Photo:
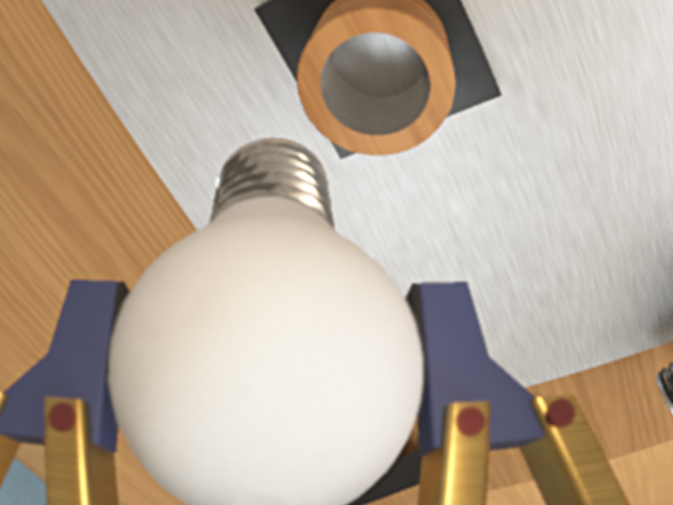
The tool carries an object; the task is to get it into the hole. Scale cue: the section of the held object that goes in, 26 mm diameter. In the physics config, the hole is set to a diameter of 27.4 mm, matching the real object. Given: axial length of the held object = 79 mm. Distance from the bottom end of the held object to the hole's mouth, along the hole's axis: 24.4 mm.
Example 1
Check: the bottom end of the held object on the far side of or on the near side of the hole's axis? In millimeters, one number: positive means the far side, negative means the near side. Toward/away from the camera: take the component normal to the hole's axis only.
+20.9
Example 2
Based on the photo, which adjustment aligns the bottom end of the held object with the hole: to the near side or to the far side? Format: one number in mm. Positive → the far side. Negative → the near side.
-20.9
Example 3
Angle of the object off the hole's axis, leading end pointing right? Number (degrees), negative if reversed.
-10.3
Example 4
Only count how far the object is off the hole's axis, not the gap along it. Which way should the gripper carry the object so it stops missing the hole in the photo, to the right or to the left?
It should carry it to the right.
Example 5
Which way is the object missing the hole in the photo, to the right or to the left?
It's missing it to the left.
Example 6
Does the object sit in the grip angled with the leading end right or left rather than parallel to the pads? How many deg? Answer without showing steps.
0.0°
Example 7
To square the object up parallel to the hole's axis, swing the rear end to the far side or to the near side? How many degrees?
far side, 3.1°
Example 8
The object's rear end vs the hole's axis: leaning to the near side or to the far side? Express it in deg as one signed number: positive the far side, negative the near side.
-3.1
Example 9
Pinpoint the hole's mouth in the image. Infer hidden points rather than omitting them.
(375, 86)
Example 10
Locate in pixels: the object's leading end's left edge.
(222, 174)
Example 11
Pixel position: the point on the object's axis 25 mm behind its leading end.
(270, 251)
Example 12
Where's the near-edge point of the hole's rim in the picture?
(391, 35)
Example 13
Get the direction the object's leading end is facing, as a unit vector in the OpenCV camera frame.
[0.00, -0.54, 0.84]
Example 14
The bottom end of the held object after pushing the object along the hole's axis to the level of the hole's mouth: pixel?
(292, 138)
